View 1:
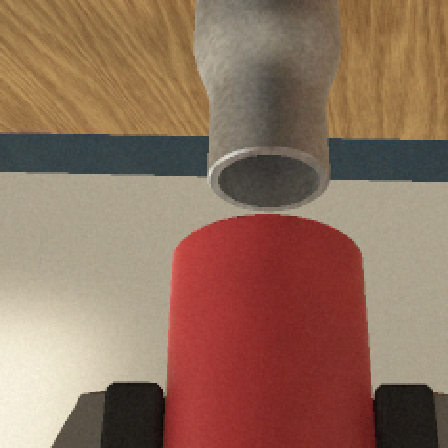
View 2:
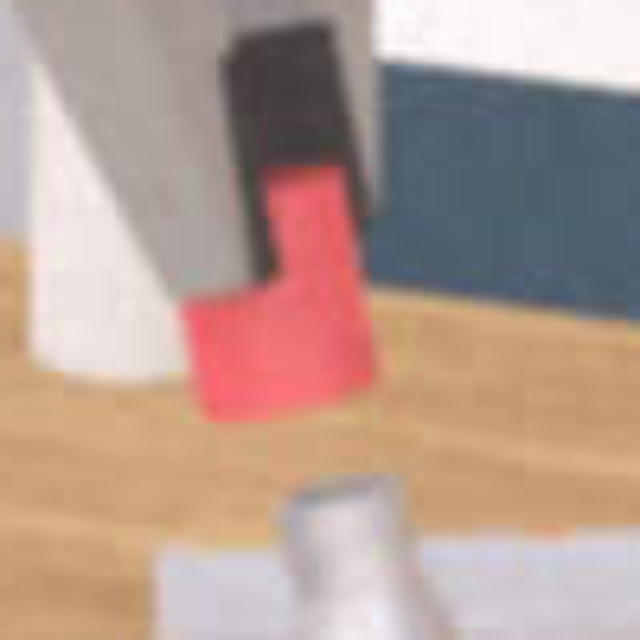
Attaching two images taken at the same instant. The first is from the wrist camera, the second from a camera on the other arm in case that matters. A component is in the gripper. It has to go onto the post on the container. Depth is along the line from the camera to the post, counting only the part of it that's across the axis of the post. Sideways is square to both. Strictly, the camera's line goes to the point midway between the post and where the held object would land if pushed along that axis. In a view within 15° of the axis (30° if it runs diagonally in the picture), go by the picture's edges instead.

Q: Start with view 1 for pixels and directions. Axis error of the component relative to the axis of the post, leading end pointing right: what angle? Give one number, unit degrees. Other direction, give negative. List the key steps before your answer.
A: Leading end at [267, 259]
10 mm back along its center line: [268, 354]
If it were straight, that would be at [268, 354]
The difference has a component of 0.0 px left
At about 10.03 px/mm, that's 0.0 / 10.03 = 0.0 mm
Its tail end leans asin(0.0 / 10) = 0° that way
=> 0

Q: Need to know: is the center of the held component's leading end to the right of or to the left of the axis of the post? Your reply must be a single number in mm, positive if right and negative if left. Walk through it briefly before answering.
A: Leading end at [267, 259], post at [268, 181]
Gap along the axis ≈ 10.9 mm
Pushed straight on, it lands at [266, 168]
Its miss has a component of 1.9 px left
Scale that way ≈ 8.75 px/mm
Offset = 1.9 / 8.75 = 0.2 mm
=> -0.2

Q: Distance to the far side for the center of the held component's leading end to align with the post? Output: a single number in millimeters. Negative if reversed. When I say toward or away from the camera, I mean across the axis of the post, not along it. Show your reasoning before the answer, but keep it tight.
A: View 1: leading end at [267, 259], post at [268, 181]
View 2: leading end at [291, 396], post at [337, 491]
Let g be the gap along the axis, d the offset away from view 1's camera, and s the offset to the right in view 1
s ≈ -0.2 mm
In view 1 it looks 8.0 mm out along the axis: 0.87 g + 0.5 d = 8.0
In view 2 it looks -2.7 mm across the axis (right is positive): 0.9 d + 0.44 s = -2.7
Solving: g = 10.9 mm, d = -2.9 mm
=> 2.9
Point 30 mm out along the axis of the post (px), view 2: [279, 219]
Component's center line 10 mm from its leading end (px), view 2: [272, 306]
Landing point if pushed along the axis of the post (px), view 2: [313, 494]

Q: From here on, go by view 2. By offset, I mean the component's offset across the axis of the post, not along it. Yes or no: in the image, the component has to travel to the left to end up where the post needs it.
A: No

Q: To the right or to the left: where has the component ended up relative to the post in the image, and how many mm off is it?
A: To the left, 2.7 mm
